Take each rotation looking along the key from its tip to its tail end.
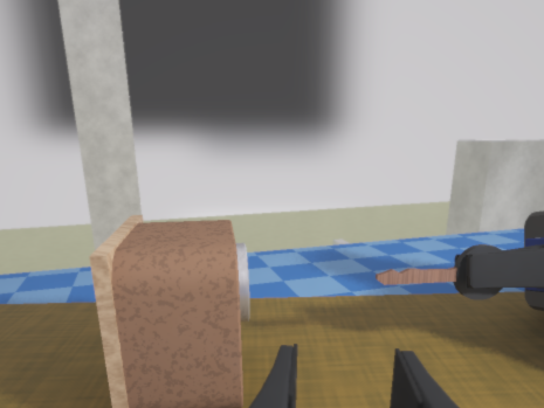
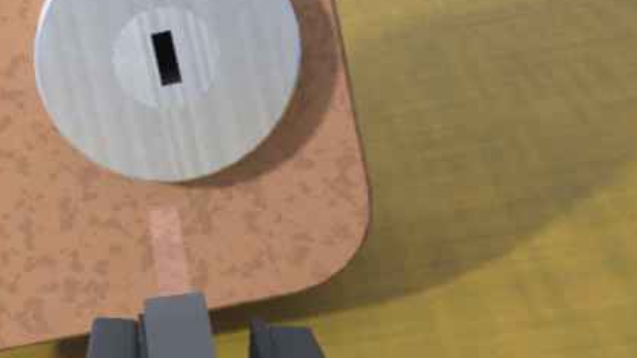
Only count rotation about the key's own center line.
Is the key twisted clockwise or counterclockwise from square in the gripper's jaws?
clockwise

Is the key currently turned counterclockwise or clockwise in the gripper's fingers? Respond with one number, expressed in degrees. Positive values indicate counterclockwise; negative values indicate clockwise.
-11
